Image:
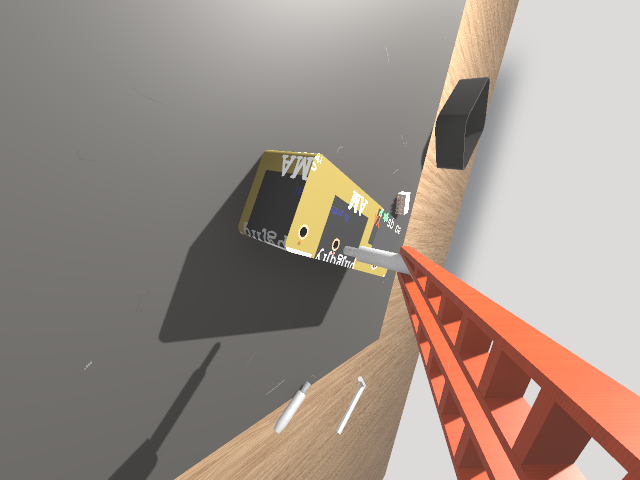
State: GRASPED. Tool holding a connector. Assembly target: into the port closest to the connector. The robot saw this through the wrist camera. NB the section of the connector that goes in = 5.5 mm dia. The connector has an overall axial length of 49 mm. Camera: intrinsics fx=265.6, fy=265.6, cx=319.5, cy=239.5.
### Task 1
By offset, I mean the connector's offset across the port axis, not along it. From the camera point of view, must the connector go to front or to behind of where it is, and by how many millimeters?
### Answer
To behind, 3.5 mm
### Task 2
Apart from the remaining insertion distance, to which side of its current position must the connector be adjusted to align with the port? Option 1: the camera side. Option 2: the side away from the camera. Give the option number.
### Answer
2
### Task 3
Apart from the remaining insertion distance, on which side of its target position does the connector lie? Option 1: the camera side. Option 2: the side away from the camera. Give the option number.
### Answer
1
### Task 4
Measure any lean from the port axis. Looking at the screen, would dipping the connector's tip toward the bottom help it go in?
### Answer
No
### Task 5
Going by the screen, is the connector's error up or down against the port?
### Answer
The error is down on the screen.
